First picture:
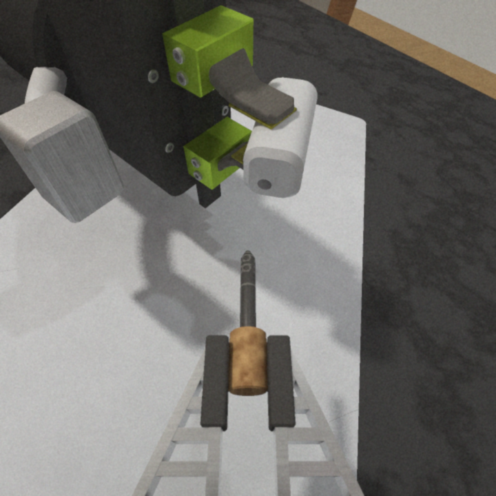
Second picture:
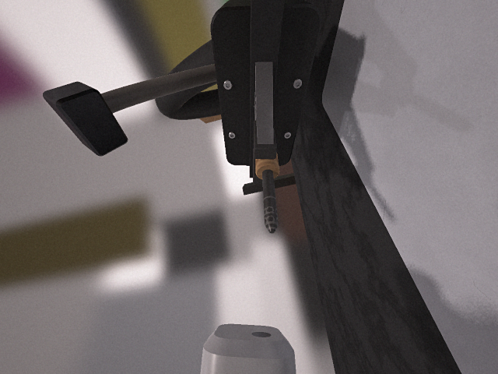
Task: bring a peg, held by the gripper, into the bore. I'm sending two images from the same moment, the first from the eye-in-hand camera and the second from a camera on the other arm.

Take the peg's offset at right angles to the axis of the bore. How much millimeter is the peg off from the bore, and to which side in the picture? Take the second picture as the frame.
4.1 mm to the right
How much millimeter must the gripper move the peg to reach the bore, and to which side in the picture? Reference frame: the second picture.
4.1 mm to the left
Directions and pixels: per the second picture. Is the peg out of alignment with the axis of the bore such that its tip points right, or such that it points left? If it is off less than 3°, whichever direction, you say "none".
none
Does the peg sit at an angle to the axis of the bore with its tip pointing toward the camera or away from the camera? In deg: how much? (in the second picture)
12° toward
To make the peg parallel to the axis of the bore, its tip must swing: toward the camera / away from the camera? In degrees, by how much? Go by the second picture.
12° away
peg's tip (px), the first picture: (247, 251)
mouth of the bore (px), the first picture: (264, 184)
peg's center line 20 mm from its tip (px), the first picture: (247, 306)
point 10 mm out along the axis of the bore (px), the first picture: (259, 204)
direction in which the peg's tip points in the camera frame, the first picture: [0.00, -0.83, 0.56]
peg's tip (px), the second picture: (272, 232)
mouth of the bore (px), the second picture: (261, 334)
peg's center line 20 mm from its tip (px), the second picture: (268, 187)
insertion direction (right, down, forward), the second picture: [-0.04, 0.88, -0.47]
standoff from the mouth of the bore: 27.6 mm
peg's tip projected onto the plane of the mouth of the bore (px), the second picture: (276, 335)
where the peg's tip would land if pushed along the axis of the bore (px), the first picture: (263, 192)
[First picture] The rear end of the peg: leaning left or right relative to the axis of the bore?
right
